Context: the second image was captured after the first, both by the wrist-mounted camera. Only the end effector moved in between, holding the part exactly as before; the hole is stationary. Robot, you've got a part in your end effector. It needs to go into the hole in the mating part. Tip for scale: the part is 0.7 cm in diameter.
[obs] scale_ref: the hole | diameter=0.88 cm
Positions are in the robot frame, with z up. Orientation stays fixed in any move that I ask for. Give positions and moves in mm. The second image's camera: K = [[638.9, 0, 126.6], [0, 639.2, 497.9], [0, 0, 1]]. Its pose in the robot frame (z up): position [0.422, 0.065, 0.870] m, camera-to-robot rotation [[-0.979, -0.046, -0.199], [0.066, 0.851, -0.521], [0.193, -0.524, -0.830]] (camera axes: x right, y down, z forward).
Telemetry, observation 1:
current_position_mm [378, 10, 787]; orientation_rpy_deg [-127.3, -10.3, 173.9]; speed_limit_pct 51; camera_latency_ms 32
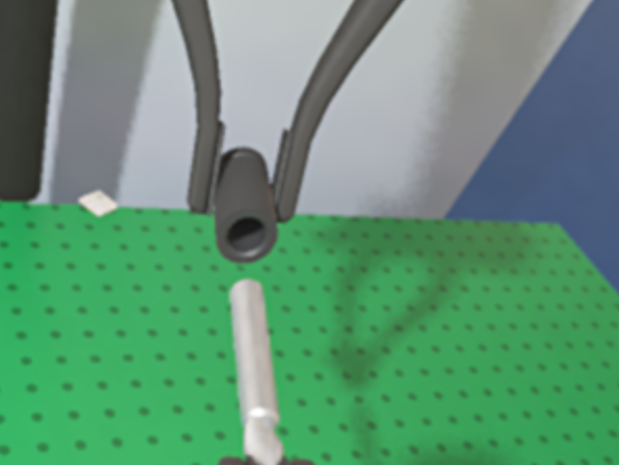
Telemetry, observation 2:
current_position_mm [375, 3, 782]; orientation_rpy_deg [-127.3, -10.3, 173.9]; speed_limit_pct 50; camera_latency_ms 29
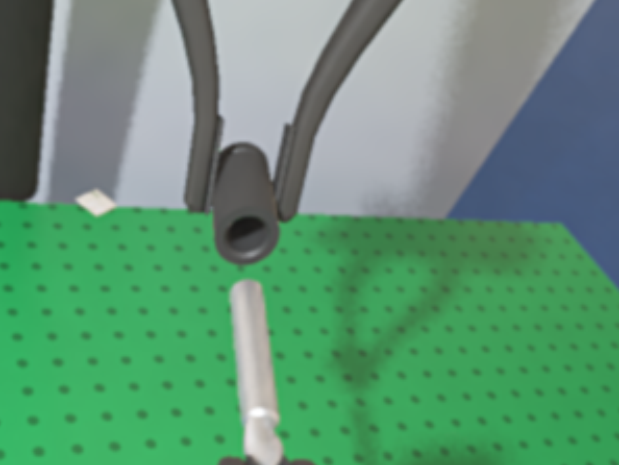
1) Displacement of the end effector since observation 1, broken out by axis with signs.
[-3, -7, -5]
